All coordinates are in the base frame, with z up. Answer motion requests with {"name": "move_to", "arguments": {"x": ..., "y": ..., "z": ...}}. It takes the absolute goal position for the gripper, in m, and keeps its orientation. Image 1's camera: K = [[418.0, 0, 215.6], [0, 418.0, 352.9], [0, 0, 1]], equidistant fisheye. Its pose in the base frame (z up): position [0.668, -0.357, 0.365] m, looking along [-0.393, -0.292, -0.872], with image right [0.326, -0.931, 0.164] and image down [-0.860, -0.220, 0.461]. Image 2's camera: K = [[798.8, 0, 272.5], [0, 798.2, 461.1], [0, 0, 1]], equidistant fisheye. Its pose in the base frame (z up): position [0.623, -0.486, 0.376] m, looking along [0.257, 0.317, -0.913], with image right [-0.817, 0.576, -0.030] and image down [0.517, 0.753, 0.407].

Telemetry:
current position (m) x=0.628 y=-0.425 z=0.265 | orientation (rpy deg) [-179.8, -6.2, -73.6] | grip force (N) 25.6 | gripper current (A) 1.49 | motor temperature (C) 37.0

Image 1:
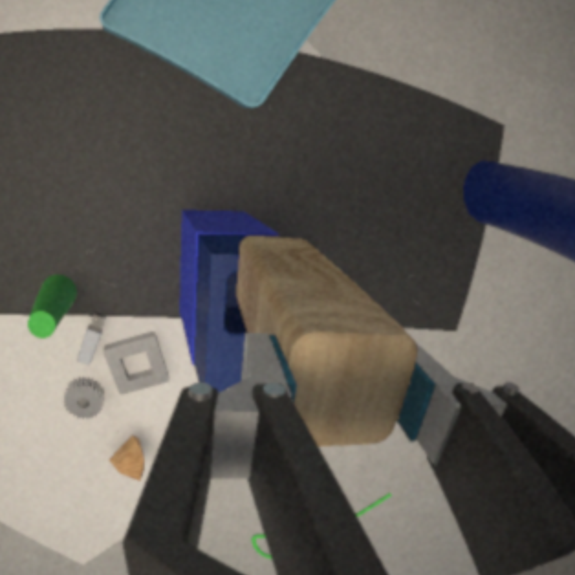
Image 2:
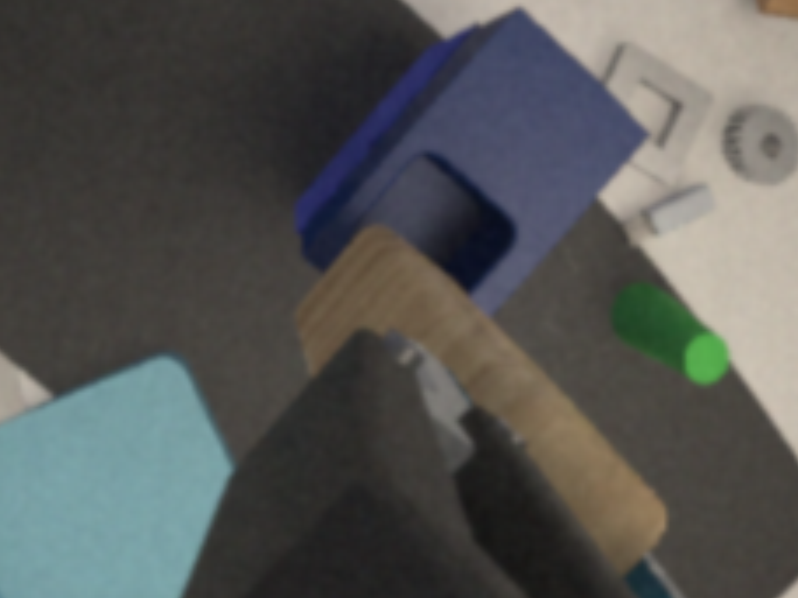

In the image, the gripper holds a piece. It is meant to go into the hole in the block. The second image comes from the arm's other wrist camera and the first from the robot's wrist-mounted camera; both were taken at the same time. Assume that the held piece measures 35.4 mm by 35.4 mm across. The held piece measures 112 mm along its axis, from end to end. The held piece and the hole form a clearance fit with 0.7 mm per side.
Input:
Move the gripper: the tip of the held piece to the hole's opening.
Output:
{"name": "move_to", "arguments": {"x": 0.605, "y": -0.430, "z": 0.250}}
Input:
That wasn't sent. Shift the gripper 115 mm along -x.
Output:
{"name": "move_to", "arguments": {"x": 0.513, "y": -0.425, "z": 0.265}}
